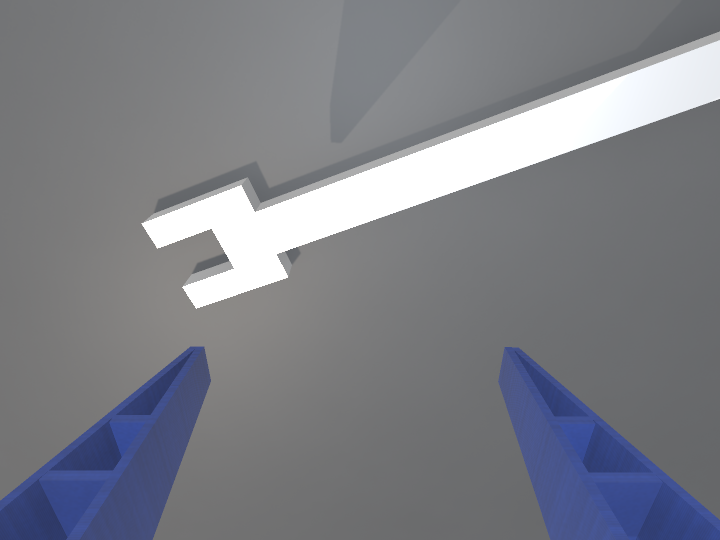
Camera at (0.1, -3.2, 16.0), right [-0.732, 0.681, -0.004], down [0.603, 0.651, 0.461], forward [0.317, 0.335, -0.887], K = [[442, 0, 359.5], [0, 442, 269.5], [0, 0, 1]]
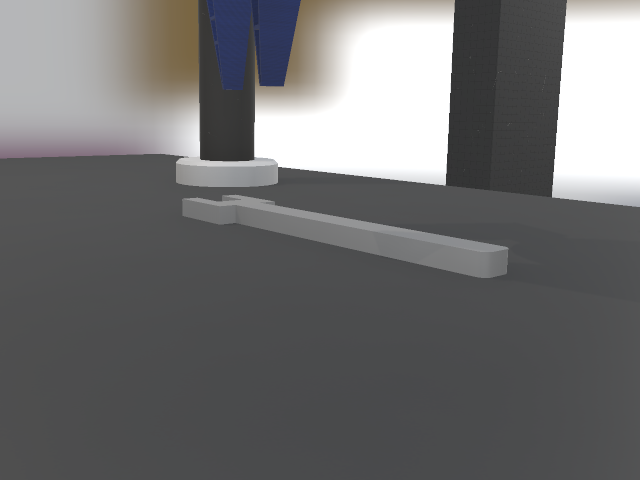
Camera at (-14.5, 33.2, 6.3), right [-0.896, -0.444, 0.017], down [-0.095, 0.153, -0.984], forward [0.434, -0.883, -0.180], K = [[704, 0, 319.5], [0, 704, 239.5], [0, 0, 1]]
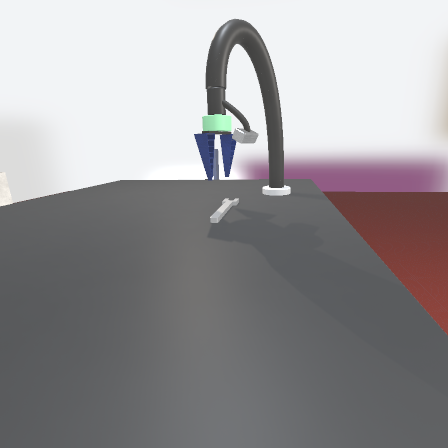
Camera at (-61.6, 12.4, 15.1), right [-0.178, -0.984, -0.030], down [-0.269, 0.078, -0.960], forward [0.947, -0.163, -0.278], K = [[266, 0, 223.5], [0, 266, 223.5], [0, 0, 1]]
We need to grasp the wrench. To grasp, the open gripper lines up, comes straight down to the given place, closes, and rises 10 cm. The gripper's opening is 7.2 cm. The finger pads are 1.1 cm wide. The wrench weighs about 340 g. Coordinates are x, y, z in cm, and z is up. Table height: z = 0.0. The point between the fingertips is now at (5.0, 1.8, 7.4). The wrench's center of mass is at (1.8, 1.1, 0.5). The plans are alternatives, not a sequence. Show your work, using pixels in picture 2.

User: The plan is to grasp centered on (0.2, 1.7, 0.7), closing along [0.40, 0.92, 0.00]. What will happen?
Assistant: Open fingertips: (275, 233) and (384, 220)
Their height above the table: 0.7 cm
Way in: clear.
The fingers overlap it by 0.4 cm from their tips.
Width at the pads: 1.7 cm
Once gripped, the pads press on it head-on.
Weight: about 340 g
Center of mass: (310, 225), 1.7 cm horizontally from the middle of where it's gripped
The pads can hold that.
Answer: It's held firmly, and lifts cleanly.

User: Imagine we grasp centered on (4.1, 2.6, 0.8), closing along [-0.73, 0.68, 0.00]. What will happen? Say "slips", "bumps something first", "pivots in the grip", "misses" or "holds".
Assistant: Open fingertips: (240, 210) and (279, 231)
Their height above the table: 0.8 cm
Way in: a finger hits the wrench at (248, 206).
Answer: bumps something first

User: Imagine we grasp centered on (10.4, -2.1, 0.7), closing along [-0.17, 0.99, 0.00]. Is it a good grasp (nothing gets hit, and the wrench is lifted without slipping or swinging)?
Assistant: Open fingertips: (181, 210) and (233, 196)
Their height above the table: 0.7 cm
Way in: clear.
The fingers overlap it by 0.3 cm from their tips.
Width at the pads: 1.6 cm
Once gripped, the pads press on it about 15° from head-on.
Weight: about 340 g
Center of mass: (310, 225), 8.7 cm horizontally from the middle of where it's gripped
That's more twist than the pads can resist.
Answer: No

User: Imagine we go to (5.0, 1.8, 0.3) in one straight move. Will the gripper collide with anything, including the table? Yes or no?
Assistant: Path of the gripper's tip: (250, 88) to (250, 225)
Height above the table: 7.4 cm to 0.3 cm
After 6.5 cm, a finger hits the wrench at (241, 203).
Answer: Yes

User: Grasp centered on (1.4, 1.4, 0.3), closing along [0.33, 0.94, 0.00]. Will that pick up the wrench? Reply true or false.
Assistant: Open fingertips: (261, 239) and (362, 224)
Their height above the table: 0.3 cm
Way in: clear.
The fingers overlap it by 0.8 cm from their tips.
Width at the pads: 1.7 cm
Once gripped, the pads press on it head-on.
Weight: about 340 g
Center of mass: (310, 225), 0.5 cm horizontally from the middle of where it's gripped
The pads can hold that.
Answer: true

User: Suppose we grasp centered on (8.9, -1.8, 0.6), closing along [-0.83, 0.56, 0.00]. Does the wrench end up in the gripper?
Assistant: Open fingertips: (205, 200) and (251, 215)
Their height above the table: 0.6 cm
Way in: a finger hits the wrench at (261, 207).
Answer: No

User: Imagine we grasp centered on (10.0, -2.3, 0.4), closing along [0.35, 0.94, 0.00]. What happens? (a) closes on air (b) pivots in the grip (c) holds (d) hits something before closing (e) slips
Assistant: Open fingertips: (164, 213) and (262, 203)
Their height above the table: 0.4 cm
Way in: clear.
The fingers overlap it by 0.7 cm from their tips.
Width at the pads: 3.8 cm
Once gripped, the pads press on it head-on.
Weight: about 340 g
Center of mass: (310, 225), 8.9 cm horizontally from the middle of where it's gripped
That's more twist than the pads can resist.
Answer: b

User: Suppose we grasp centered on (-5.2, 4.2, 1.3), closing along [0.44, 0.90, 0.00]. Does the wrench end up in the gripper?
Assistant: Open fingertips: (357, 239) and (475, 225)
Their height above the table: 1.3 cm
Way in: clear.
Between the pads: nothing. They close 0.2 cm short of it.
Answer: No.
